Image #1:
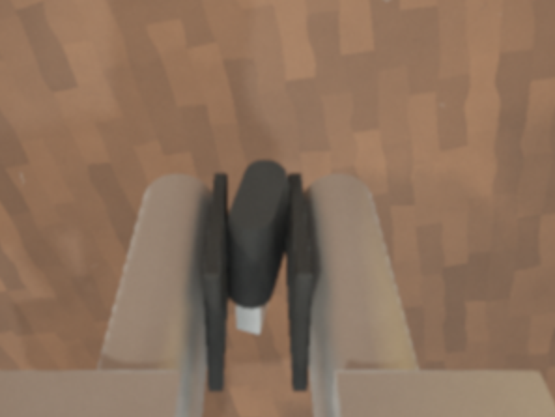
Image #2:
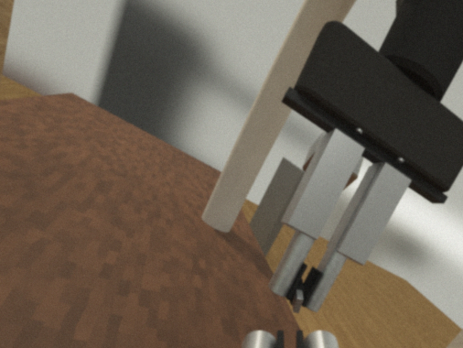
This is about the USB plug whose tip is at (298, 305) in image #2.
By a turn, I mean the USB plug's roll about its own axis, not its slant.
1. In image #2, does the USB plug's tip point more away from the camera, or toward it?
Toward
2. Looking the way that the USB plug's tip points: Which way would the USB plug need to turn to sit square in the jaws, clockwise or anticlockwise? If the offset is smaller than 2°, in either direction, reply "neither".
Anticlockwise
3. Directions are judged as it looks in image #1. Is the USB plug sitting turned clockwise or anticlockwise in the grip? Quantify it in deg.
Clockwise, 15.6°
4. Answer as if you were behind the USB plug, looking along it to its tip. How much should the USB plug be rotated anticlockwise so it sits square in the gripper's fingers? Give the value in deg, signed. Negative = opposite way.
15.6
